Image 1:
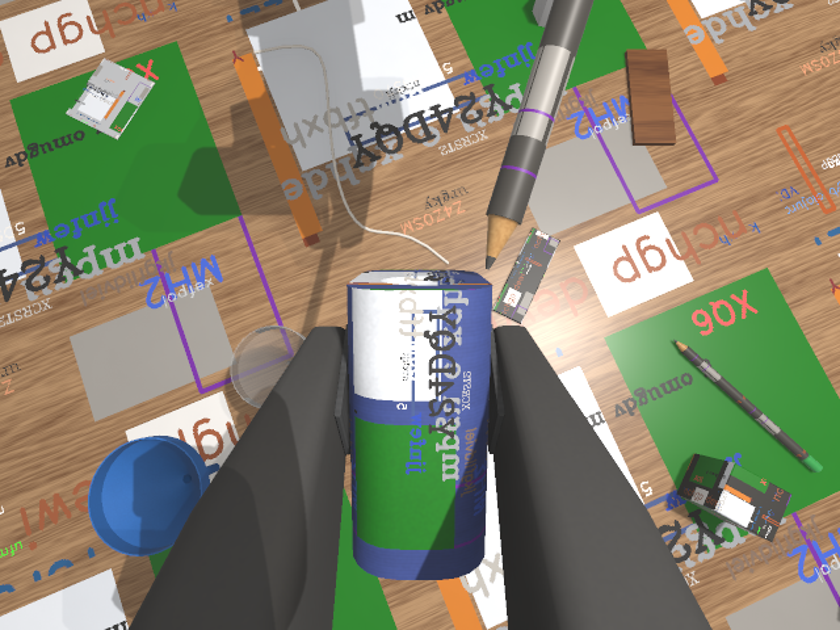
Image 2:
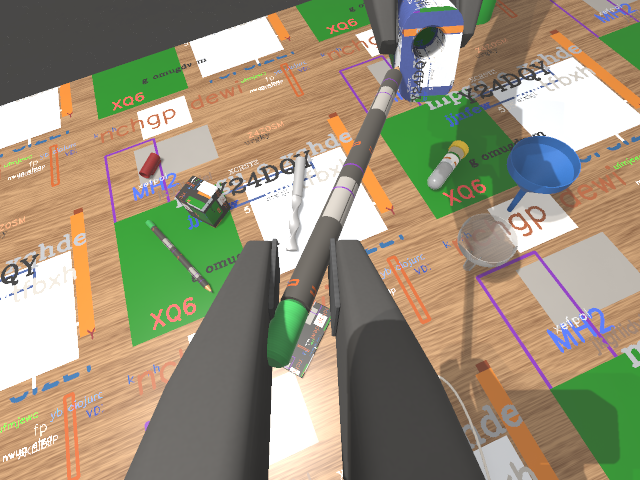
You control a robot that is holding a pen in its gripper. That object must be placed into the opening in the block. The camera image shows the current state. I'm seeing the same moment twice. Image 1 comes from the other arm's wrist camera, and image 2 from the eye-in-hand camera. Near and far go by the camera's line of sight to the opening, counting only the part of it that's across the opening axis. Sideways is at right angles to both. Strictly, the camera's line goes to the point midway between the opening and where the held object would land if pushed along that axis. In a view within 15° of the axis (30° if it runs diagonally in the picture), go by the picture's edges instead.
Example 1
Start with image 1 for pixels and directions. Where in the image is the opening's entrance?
(422,280)

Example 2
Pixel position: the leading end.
(487,269)

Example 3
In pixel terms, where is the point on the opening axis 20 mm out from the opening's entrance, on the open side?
(423,163)

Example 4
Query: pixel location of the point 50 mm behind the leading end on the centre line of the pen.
(571,8)

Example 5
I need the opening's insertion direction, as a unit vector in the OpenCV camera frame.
[0.00, 0.99, 0.16]

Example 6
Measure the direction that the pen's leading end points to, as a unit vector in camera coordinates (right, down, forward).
[-0.30, 0.95, 0.08]

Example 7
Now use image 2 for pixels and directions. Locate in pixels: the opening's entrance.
(429,45)

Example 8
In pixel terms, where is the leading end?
(398,66)

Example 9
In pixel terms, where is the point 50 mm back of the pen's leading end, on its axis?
(370,131)

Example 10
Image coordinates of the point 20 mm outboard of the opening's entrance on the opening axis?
(438,62)

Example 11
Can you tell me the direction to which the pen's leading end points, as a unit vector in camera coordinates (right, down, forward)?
[0.32, -0.73, 0.61]

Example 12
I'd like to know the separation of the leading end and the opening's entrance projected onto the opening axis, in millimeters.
1.5 mm

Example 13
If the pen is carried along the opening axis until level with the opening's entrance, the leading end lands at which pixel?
(397,65)

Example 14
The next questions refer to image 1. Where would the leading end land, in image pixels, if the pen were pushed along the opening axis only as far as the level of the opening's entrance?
(487,276)

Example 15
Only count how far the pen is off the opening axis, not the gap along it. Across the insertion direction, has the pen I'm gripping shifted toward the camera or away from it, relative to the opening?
It has shifted away from the camera.

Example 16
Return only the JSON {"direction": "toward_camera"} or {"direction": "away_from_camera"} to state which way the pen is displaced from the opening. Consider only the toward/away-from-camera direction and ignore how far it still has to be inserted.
{"direction": "away_from_camera"}

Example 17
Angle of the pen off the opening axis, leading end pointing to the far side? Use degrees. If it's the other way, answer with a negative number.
-6

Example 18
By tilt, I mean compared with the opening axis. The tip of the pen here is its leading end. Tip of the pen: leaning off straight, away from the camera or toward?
Toward

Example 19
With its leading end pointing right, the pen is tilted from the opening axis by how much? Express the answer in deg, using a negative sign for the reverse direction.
-17
